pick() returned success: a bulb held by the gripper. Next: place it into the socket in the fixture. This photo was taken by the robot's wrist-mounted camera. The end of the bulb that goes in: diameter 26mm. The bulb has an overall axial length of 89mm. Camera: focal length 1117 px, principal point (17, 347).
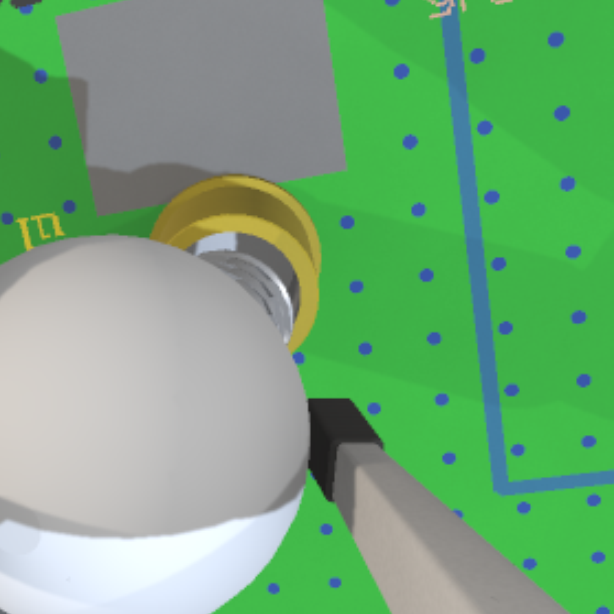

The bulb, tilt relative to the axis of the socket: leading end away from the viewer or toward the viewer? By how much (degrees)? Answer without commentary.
Toward, 1 degree
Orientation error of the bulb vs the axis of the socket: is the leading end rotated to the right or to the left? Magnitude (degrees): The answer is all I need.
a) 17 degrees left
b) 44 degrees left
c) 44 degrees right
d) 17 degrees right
d
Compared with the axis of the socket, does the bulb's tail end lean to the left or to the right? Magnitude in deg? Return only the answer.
Left, 17 degrees
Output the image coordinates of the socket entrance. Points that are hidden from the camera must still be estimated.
(231, 297)
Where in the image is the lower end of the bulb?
(230, 312)
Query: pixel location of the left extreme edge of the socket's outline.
(163, 295)
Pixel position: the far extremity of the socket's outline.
(228, 360)
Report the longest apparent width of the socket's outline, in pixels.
137 px
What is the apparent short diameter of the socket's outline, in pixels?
128 px
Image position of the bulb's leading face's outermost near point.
(232, 253)
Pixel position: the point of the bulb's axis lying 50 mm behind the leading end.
(130, 409)
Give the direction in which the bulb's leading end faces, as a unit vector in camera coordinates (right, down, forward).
[0.47, -0.33, 0.82]
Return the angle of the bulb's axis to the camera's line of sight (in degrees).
25 degrees
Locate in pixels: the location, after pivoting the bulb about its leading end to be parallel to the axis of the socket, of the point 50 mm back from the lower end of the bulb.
(226, 415)
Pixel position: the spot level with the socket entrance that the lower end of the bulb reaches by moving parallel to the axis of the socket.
(230, 299)
